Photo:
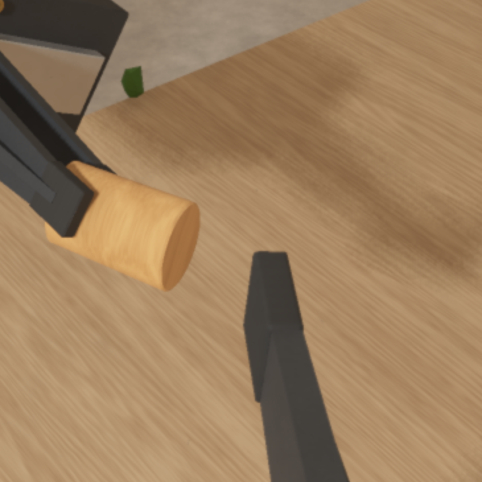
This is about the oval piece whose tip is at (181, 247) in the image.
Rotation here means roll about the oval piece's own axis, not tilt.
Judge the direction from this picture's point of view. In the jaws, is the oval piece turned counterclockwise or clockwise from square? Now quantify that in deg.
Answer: Clockwise, 7.9 deg

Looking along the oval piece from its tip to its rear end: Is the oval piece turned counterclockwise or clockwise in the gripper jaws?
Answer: Clockwise

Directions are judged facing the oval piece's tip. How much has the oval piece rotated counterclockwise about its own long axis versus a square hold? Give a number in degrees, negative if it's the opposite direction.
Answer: -7.9

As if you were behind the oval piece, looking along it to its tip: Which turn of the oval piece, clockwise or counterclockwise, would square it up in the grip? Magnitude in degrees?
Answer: Clockwise, 7.9 deg
